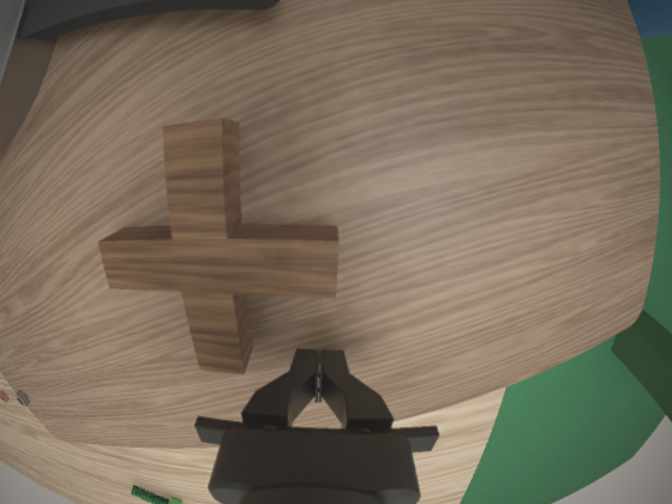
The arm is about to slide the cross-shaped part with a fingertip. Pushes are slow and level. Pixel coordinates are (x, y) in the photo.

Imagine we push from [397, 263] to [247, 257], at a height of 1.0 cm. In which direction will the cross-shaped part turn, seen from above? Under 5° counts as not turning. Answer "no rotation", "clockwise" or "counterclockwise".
no rotation
